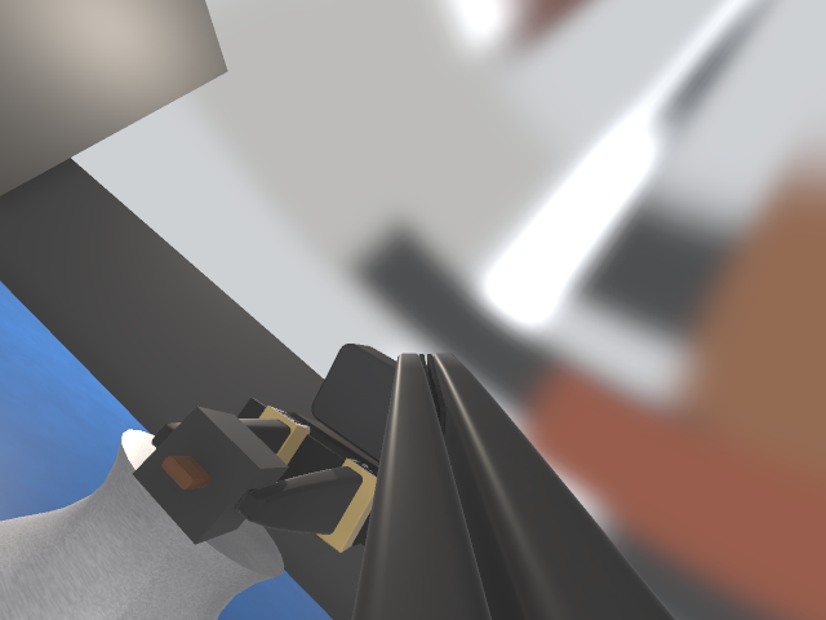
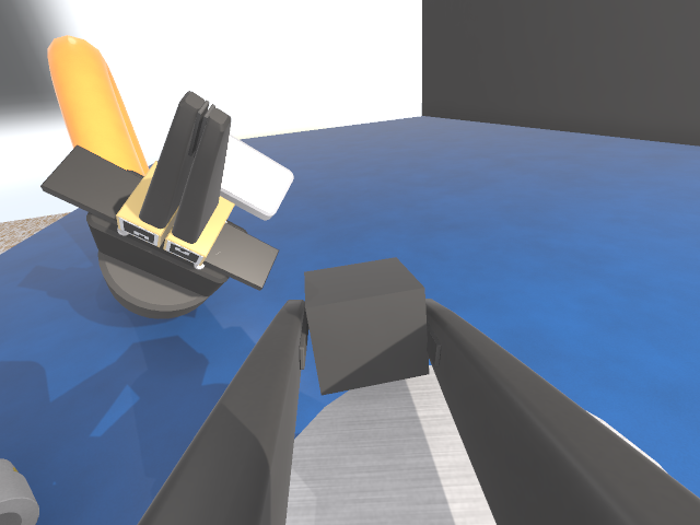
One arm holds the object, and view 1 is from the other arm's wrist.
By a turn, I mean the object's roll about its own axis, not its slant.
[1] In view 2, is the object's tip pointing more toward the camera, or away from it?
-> Away

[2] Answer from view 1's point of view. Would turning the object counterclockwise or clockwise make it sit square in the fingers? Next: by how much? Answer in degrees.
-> 8° counterclockwise
